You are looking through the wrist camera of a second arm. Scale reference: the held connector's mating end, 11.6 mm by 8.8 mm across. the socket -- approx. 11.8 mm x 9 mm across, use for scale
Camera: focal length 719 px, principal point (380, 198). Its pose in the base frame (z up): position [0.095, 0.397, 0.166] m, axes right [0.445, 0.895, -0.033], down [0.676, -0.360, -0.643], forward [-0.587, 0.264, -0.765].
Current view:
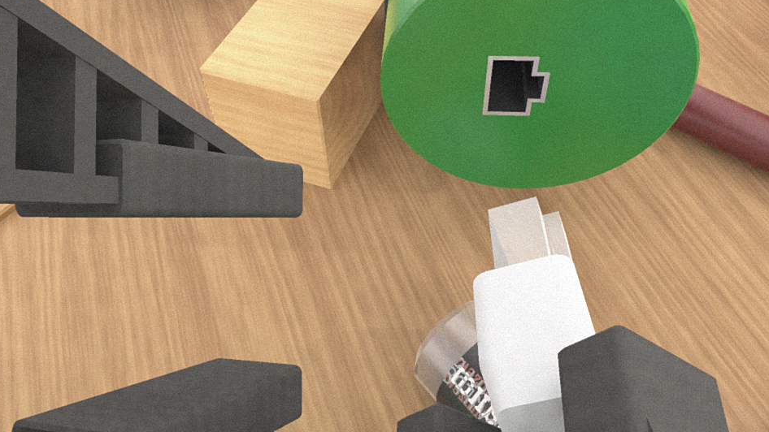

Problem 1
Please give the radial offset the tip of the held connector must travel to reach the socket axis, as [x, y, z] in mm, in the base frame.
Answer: [0.1, 0.2, -4.4]

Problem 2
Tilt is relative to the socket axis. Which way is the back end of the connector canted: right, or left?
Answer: It's canted right.

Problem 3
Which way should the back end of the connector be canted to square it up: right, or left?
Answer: It should be canted left.

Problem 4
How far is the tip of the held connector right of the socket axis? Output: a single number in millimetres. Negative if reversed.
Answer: 0.5

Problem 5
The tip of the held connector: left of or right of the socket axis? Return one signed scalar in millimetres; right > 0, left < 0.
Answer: 0.5

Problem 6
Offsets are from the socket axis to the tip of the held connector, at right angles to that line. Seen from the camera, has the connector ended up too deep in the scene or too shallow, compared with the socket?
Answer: Too shallow

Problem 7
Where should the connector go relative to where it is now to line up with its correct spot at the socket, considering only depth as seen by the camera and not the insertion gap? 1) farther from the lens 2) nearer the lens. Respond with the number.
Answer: 1

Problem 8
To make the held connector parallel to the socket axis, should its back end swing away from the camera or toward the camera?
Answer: away

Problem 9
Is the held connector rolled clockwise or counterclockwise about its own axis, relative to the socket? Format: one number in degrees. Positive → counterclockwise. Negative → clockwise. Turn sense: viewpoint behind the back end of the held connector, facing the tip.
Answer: 20

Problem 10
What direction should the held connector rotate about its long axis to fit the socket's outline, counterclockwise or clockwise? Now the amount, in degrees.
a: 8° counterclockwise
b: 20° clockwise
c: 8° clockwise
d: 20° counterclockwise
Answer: b
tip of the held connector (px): (522, 233)
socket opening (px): (509, 86)
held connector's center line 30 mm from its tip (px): (554, 414)
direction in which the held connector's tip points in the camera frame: [0.05, -0.59, 0.81]
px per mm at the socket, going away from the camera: 4.3
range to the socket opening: 12.9 cm
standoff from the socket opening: 35.5 mm
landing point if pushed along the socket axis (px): (511, 67)
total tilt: 14°
